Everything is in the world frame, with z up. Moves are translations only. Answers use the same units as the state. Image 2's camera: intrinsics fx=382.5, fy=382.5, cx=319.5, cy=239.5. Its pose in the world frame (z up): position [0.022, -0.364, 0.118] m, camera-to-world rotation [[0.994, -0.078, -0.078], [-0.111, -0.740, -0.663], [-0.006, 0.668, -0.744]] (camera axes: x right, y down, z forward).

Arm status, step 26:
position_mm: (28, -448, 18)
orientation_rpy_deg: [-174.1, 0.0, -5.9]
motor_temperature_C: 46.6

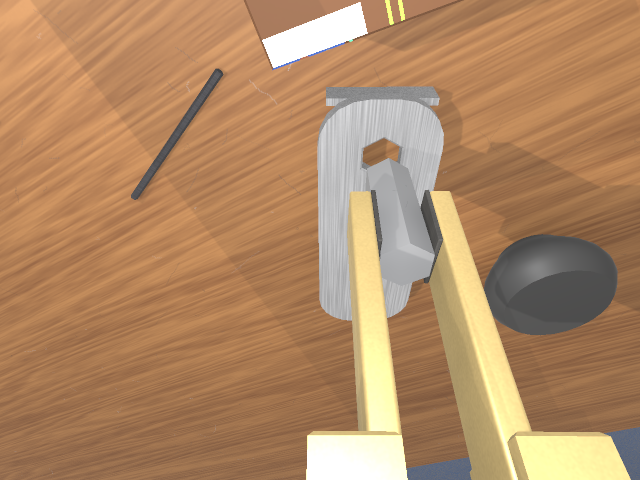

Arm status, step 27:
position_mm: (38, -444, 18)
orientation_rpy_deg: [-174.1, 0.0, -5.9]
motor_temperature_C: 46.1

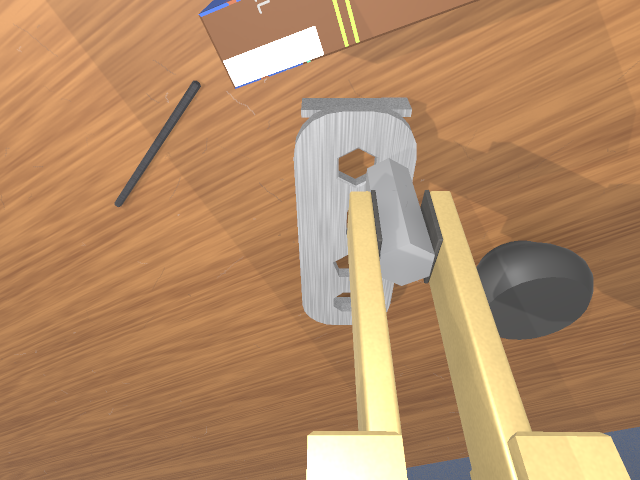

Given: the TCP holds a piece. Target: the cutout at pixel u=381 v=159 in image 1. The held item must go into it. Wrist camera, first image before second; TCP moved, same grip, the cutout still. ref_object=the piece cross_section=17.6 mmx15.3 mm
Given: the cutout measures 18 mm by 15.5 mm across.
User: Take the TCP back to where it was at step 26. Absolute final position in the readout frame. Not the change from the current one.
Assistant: (28, -448, 18)
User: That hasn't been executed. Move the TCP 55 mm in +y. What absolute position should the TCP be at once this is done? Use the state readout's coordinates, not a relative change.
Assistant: (38, -389, 18)
